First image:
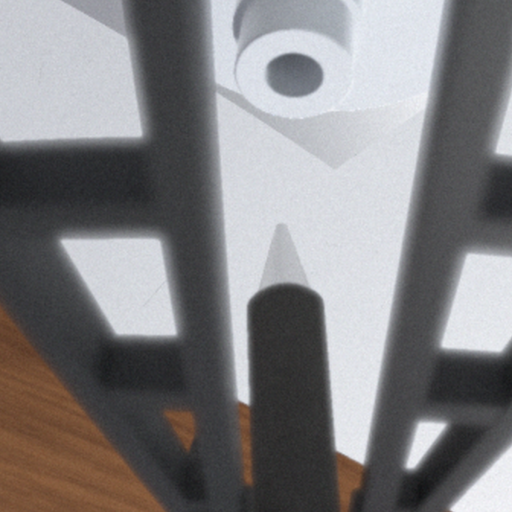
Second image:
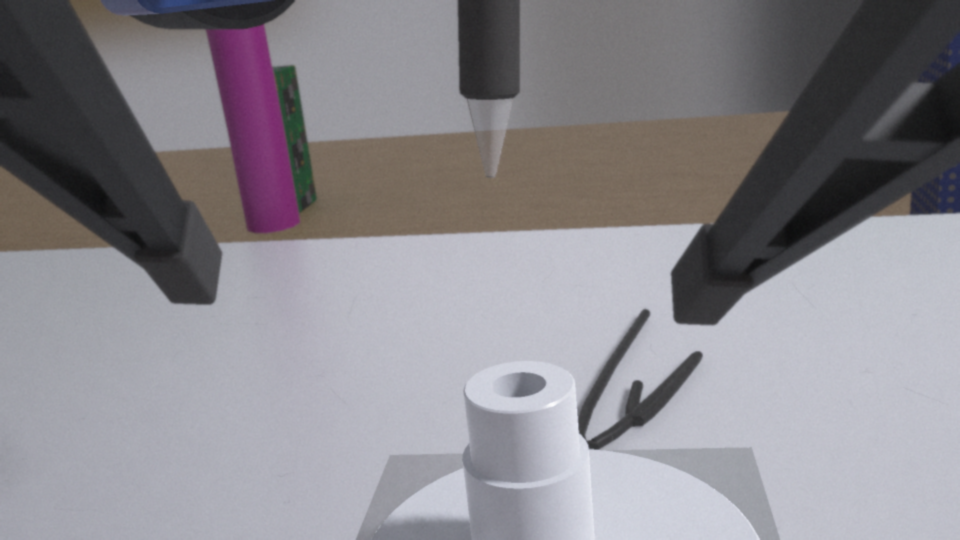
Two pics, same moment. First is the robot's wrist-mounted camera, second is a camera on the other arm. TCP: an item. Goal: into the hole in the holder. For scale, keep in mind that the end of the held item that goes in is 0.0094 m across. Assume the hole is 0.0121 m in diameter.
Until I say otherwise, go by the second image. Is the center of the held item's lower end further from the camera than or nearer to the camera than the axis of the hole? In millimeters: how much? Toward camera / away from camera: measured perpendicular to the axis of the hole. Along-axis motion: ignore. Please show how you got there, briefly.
The second image: tip at (490, 176), hole at (518, 384)
The first image: tip at (281, 226), hole at (294, 75)
Let g be the gap along the axis, d the offset away from the second image's camera, and s the offset to the right in the second image
s ≈ -1.8 mm
In the second image it looks 42.4 mm out along the axis: 0.89 g + 0.45 d = 42.4
In the first image it looks 25.6 mm out along the axis: 0.62 g - 0.68 d + 0.4 s = 25.6
Solving: g = 46.0 mm, d = 3.2 mm
=> 3.2 mm further
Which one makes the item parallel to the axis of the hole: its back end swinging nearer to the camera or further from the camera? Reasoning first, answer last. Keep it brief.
If it were straight, the item would be seen about 77° from end-on
It's seen about 79° from end-on
Its back end leans 79 - 77 = 2° further from the camera, so its tip points nearer to the camera
=> Nearer
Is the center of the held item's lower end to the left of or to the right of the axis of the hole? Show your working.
Tip at (490, 176), hole at (518, 384)
Gap along the axis ≈ 45.9 mm
Pushed straight in, it lands at (510, 378)
Its miss has a component of 8.2 px to the left
Scale that way ≈ 4.56 px/mm
Offset = 8.2 / 4.56 = 1.8 mm
=> Left
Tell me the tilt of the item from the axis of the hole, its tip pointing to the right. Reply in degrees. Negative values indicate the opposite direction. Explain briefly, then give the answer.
Tip at (490, 176)
30 mm back along its center line: (488, 24)
If it were straight, that would be at (476, 25)
The difference has a component of 13.0 px to the right
At about 5.16 px/mm, that's 13.0 / 5.16 = 2.5 mm
Its back end leans asin(2.5 / 30) = 5° that way, so its tip points to the left
=> -5
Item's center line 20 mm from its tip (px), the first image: (286, 323)
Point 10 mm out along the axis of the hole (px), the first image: (291, 106)
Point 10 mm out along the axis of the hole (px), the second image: (514, 342)
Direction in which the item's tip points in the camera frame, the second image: [0.01, 0.96, 0.29]
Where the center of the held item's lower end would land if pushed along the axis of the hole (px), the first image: (295, 62)
